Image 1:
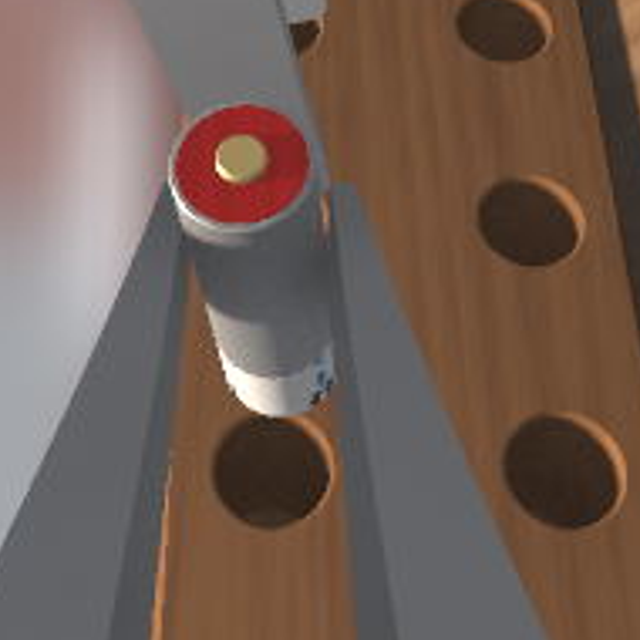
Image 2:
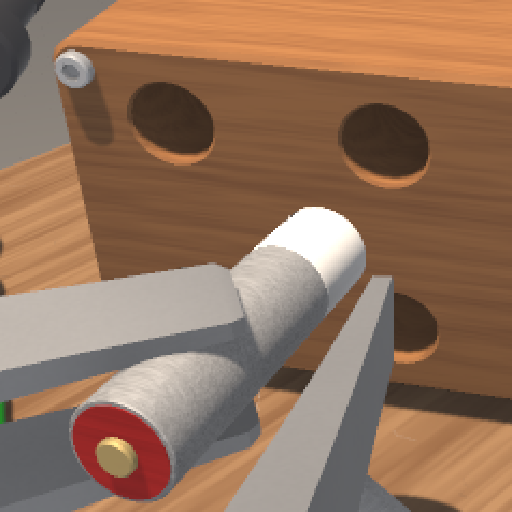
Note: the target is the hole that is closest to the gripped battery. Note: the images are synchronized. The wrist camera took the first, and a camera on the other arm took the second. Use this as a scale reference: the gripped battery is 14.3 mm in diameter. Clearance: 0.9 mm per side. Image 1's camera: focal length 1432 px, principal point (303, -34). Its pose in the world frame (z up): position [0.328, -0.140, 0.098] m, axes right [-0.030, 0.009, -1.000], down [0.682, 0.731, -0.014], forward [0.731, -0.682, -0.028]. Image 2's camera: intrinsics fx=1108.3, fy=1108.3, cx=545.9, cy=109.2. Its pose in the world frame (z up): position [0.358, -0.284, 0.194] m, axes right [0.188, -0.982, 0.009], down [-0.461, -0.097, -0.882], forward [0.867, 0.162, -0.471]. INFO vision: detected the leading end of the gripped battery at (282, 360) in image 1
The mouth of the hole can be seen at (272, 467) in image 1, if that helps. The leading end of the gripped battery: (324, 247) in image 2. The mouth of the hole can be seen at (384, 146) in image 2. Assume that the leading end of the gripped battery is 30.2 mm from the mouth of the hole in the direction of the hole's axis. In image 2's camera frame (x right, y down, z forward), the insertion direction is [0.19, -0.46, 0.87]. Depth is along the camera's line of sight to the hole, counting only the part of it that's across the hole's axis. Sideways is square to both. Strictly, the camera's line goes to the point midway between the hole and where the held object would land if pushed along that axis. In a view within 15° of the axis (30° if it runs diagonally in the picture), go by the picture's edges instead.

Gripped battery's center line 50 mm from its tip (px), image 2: (120, 453)
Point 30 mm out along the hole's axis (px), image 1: (275, 364)
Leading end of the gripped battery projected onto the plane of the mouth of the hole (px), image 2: (386, 150)

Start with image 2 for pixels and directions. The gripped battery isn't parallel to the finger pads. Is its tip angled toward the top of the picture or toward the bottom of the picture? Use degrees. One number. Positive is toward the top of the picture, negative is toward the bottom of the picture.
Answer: -6
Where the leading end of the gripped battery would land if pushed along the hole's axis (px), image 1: (278, 465)

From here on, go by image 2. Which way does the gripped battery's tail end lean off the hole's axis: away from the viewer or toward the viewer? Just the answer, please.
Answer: Toward

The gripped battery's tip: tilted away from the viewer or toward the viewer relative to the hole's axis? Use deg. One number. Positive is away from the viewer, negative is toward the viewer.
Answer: +2
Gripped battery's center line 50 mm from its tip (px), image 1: (242, 162)

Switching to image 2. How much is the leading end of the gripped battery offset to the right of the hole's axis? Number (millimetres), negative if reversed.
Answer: +0.7

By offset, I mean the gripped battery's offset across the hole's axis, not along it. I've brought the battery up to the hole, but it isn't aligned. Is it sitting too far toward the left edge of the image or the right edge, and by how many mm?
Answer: The right edge, 0.7 mm
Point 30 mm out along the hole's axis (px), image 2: (322, 242)

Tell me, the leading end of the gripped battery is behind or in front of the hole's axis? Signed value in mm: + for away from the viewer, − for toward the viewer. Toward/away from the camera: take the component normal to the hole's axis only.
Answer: +0.5

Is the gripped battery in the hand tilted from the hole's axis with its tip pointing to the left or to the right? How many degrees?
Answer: Right, 8°

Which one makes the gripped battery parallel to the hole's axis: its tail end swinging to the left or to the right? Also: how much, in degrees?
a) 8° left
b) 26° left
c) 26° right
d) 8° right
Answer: d
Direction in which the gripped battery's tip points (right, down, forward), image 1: [0.07, 0.60, 0.80]
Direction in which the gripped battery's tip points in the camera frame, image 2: [0.29, -0.36, 0.89]
